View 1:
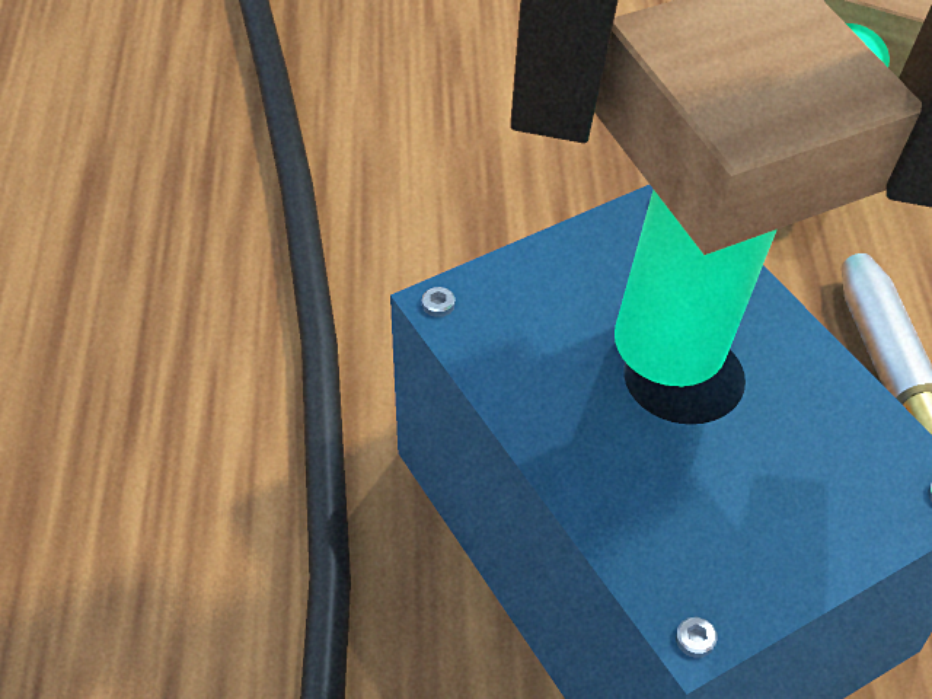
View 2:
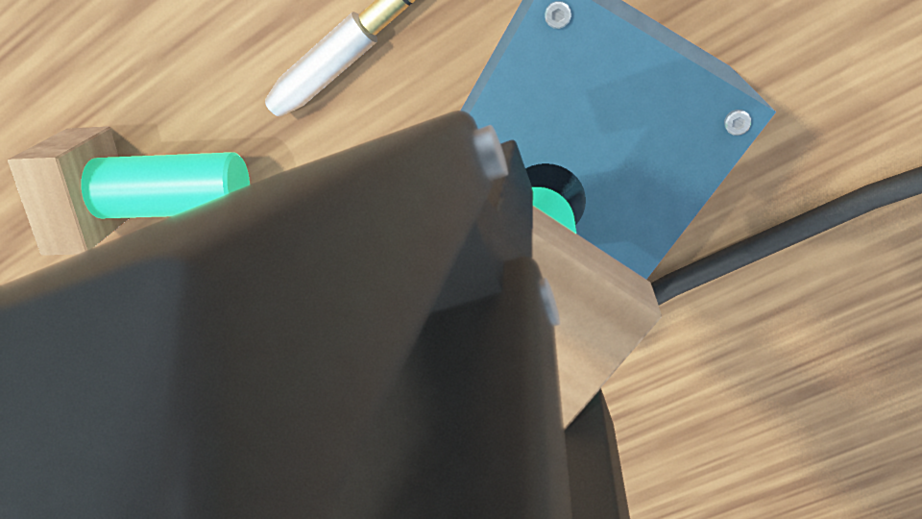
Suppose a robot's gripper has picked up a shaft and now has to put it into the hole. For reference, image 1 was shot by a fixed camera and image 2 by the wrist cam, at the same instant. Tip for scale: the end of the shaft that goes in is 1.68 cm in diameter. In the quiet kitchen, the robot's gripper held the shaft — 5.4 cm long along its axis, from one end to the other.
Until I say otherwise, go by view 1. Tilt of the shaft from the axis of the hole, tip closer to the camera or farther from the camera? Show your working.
Tip at (669, 343)
50 mm back along its center line: (755, 89)
If it were straight, that would be at (723, 75)
The difference has a component of 7.3 px closer to the camera
At about 5.37 px/mm, that's 7.3 / 5.37 = 1.4 mm
Its rear end leans asin(1.4 / 50) = 2° that way, so its tip points farther from the camera
So: farther
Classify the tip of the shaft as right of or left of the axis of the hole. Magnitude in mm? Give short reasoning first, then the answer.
Tip at (669, 343), hole at (684, 375)
Gap along the axis ≈ 3.3 mm
Pushed straight in, it lands at (666, 357)
Its miss has a component of 20.8 px left
Scale that way ≈ 6.8 px/mm
Offset = 20.8 / 6.8 = 3.1 mm
So: left, 3.1 mm
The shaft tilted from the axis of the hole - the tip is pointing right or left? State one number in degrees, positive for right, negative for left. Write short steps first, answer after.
Tip at (669, 343)
50 mm back along its center line: (755, 89)
If it were straight, that would be at (723, 75)
The difference has a component of 34.3 px right
At about 8.54 px/mm, that's 34.3 / 8.54 = 4.0 mm
Its rear end leans asin(4.0 / 50) = 5° that way, so its tip points left
So: -5
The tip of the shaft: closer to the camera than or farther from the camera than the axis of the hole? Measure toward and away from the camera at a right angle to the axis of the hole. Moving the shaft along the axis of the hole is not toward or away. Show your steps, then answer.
View 1: tip at (669, 343), hole at (684, 375)
View 2: tip at (535, 222), hole at (544, 201)
Let g be the gap along the axis, d the offset away from view 1's camera, and s the offset to the right in view 1
s ≈ -3.1 mm
In view 1 it looks 4.2 mm out along the axis: 0.63 g + 0.77 d + 0.01 s = 4.2
In view 2 it looks -2.0 mm across the axis (right is positive): -0.97 d - 0.22 s = -2.0
Solving: g = 3.3 mm, d = 2.8 mm
So: farther
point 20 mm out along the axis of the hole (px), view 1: (704, 284)
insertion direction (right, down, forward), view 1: [-0.01, 0.63, 0.77]
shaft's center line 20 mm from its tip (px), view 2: (535, 255)
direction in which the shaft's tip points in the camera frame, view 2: [0.09, -0.37, 0.92]
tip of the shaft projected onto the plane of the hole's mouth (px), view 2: (536, 216)
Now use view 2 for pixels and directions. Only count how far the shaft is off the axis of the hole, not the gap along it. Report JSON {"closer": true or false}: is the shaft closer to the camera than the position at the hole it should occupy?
{"closer": false}
